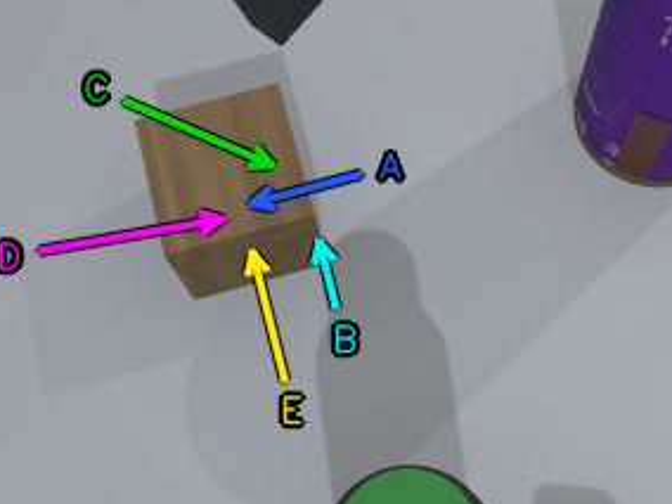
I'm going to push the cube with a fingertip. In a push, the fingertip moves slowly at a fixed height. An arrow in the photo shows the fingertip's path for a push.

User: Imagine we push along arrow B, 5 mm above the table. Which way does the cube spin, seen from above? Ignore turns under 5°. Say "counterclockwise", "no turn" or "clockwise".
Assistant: counterclockwise
